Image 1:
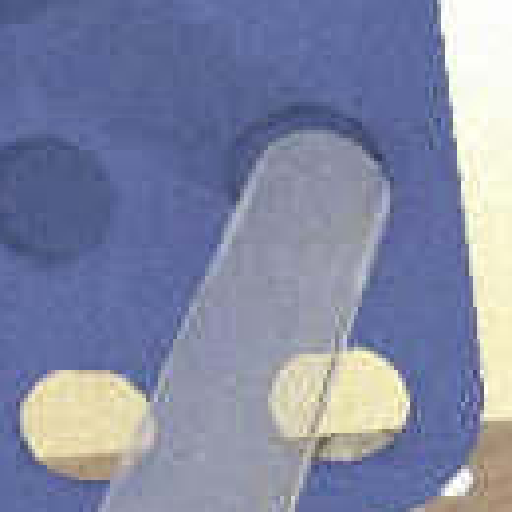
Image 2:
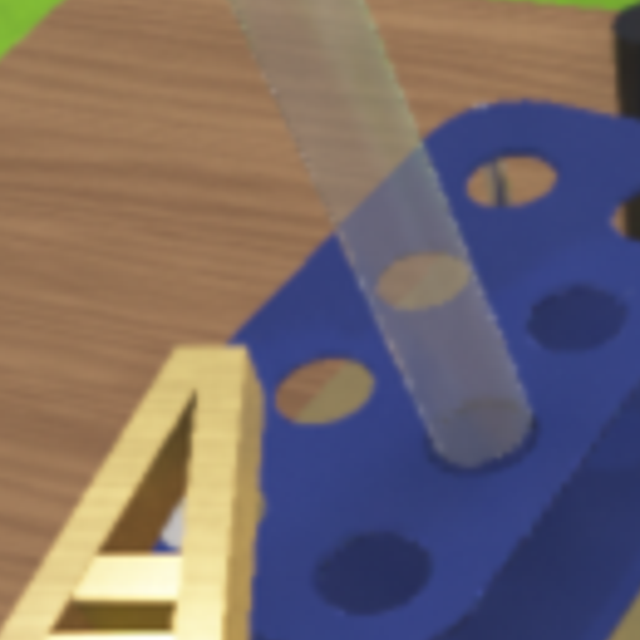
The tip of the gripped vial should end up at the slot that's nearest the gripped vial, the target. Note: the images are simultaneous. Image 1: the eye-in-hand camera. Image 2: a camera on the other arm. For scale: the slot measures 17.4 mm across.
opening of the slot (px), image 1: [306, 177]
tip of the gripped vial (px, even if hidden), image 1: [321, 188]
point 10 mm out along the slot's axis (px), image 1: [305, 216]
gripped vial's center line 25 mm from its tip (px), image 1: [279, 299]
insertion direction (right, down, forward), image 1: [0.10, -0.34, 0.93]
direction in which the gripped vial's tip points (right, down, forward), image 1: [0.28, -0.38, 0.88]
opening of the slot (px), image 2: [480, 434]
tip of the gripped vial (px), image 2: [485, 433]
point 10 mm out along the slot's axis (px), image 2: [471, 389]
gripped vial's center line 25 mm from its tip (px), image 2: [433, 313]
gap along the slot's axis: 2 mm
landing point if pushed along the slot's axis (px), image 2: [487, 440]
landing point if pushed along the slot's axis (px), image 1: [321, 182]
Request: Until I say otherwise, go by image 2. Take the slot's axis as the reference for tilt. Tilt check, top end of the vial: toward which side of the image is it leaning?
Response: Left
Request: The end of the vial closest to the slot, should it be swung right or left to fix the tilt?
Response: It should be swung left.
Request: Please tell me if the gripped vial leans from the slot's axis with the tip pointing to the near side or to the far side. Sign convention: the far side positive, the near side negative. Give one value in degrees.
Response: -6
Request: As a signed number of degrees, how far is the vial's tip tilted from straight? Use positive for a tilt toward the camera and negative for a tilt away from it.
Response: +6°
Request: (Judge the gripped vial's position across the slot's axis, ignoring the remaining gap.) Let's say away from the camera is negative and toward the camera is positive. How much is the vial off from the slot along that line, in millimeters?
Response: +2 mm
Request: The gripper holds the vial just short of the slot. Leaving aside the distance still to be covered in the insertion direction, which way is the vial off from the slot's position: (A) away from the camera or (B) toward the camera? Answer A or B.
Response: B
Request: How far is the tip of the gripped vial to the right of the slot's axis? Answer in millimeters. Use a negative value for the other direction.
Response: 1
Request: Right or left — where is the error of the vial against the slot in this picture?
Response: Right
